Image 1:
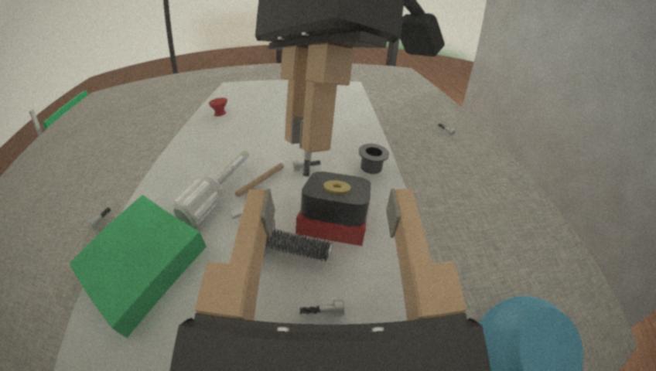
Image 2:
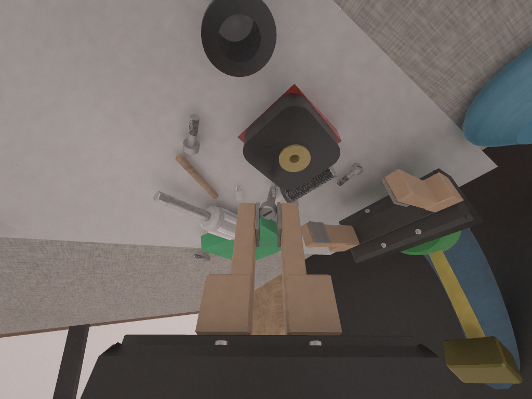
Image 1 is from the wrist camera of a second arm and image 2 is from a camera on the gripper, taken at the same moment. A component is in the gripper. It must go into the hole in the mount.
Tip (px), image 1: [306, 176]
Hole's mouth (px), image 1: [337, 185]
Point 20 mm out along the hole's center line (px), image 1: [340, 162]
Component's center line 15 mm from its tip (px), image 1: [307, 157]
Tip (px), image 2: [273, 188]
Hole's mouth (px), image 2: [294, 159]
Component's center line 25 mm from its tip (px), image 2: [268, 210]
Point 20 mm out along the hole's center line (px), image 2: [297, 178]
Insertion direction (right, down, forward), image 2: [0.01, -0.71, 0.70]
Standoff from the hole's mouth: 6.5 mm
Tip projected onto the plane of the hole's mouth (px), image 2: [273, 182]
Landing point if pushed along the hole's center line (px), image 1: [305, 183]

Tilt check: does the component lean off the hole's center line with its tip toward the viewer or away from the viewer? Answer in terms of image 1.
Toward

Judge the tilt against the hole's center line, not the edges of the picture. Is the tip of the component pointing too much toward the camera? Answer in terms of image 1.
Yes

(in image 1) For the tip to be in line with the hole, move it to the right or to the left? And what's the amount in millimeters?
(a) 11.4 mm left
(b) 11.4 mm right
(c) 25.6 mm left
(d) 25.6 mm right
d

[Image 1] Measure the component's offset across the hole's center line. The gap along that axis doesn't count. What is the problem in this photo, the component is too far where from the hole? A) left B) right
A

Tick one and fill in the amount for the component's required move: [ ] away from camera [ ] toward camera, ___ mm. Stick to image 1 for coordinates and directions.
Away from camera, 1.7 mm

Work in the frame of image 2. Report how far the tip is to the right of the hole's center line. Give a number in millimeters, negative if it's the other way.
-16.5
